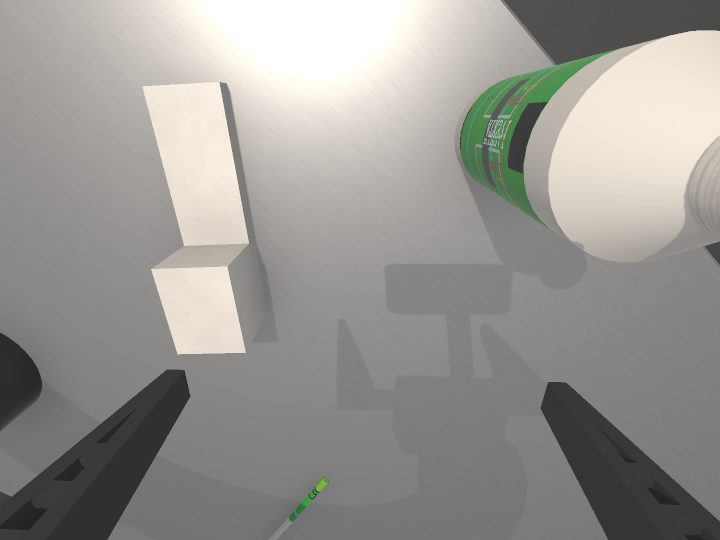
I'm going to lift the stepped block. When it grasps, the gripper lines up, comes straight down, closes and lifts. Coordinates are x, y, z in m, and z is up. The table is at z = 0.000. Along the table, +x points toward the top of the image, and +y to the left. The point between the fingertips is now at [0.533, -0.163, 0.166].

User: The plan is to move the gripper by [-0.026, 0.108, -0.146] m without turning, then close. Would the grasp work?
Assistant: Yes.
